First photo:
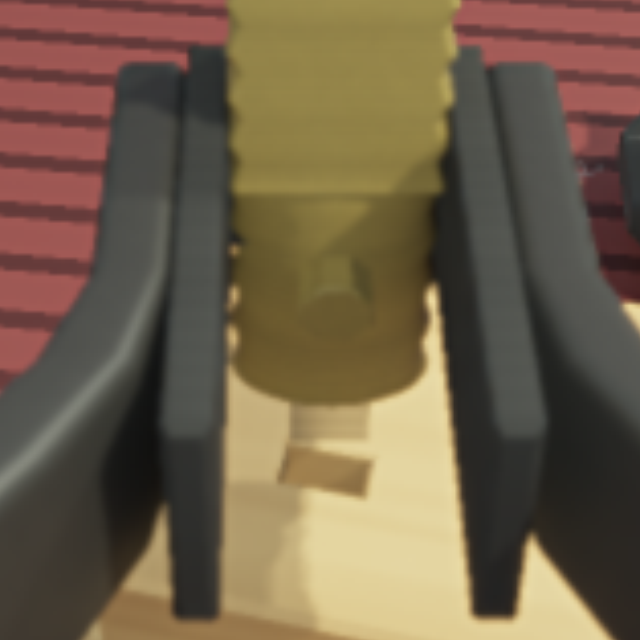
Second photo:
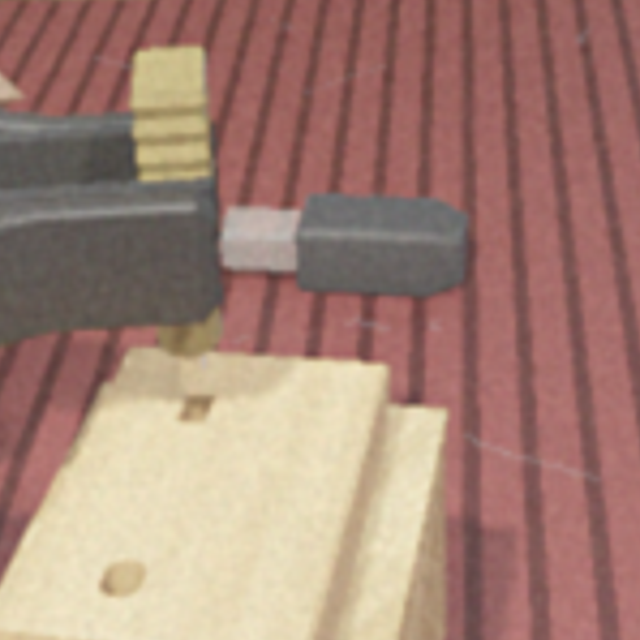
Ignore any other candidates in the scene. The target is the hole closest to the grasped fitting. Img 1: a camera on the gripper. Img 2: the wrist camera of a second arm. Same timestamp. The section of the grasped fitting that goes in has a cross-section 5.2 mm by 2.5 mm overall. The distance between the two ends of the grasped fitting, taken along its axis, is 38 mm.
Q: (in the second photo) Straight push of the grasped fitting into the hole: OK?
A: No. Twist the grasped fitting 13° clockwise, as seen from its top. Then slide it straight in.
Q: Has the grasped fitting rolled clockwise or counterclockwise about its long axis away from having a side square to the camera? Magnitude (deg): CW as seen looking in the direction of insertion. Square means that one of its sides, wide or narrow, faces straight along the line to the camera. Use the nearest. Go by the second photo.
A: Hard to tell from this view: probably between 22° clockwise and 19° counterclockwise. A closer look or another angle would help.
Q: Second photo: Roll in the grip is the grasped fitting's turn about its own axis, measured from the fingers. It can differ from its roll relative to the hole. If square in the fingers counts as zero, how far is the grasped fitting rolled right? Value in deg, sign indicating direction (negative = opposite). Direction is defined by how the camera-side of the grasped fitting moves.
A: 0
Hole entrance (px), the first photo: (324, 468)
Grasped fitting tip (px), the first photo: (328, 426)
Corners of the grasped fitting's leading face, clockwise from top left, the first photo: (288, 411), (366, 411), (368, 442), (288, 442)
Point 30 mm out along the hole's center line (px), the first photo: (333, 127)
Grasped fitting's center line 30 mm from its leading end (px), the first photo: (338, 68)
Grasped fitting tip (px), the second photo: (193, 377)
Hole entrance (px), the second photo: (196, 407)
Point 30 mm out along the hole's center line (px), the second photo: (178, 177)
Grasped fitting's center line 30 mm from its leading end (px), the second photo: (174, 142)
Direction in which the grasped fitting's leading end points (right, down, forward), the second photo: [0.10, 0.85, 0.51]
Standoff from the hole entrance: 4.2 mm
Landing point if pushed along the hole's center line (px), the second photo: (196, 407)
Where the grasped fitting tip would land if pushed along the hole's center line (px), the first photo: (327, 468)
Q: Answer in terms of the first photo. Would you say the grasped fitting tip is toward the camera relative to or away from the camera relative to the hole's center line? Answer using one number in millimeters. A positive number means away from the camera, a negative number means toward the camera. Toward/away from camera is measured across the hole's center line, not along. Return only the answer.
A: 0.0
